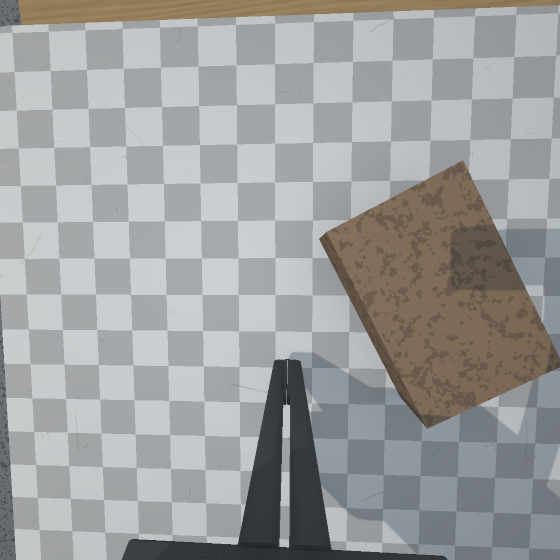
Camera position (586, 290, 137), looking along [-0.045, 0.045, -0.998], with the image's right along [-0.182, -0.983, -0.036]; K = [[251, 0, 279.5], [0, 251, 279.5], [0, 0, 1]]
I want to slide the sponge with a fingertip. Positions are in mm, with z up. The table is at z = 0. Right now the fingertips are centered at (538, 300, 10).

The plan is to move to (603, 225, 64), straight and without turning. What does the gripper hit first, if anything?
Nothing

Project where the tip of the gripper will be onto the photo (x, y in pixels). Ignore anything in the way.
(508, 165)

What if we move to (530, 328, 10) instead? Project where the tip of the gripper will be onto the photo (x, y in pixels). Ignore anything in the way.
(236, 385)

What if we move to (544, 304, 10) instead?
(278, 352)

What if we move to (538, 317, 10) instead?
(256, 368)
